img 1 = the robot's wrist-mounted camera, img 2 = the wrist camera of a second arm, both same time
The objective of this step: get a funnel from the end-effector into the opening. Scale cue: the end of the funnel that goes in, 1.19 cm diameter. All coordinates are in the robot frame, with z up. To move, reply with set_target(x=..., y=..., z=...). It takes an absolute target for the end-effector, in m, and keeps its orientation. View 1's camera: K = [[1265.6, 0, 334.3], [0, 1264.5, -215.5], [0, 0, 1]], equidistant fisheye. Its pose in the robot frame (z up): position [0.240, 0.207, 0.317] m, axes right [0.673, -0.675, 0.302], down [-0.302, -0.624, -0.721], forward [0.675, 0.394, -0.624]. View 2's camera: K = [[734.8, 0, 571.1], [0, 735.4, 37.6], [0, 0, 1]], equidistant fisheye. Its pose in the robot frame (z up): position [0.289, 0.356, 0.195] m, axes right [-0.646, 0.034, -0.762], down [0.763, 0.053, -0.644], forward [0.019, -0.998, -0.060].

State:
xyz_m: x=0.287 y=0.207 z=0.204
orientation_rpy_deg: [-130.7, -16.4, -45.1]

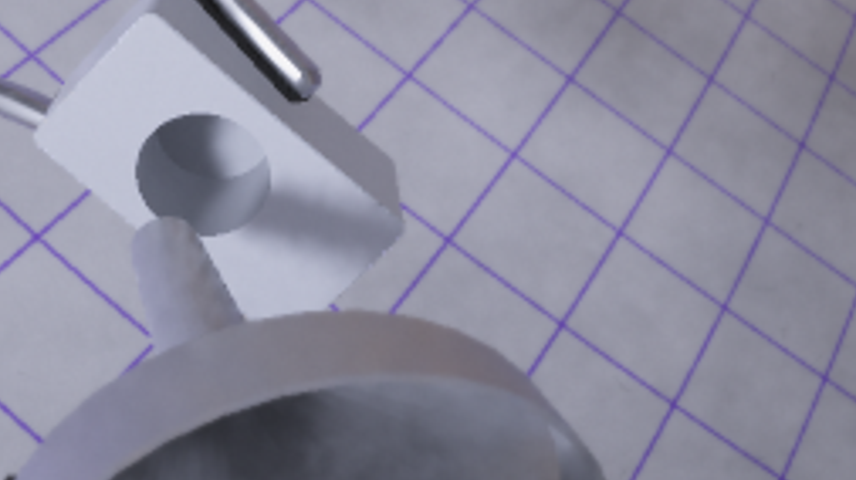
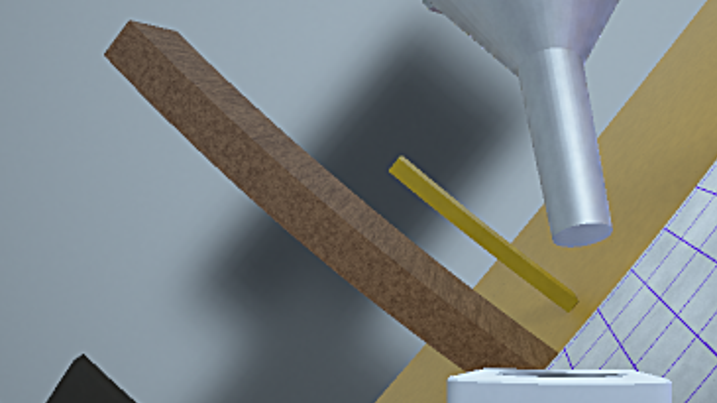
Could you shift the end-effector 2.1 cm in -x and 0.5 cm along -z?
set_target(x=0.266, y=0.207, z=0.199)
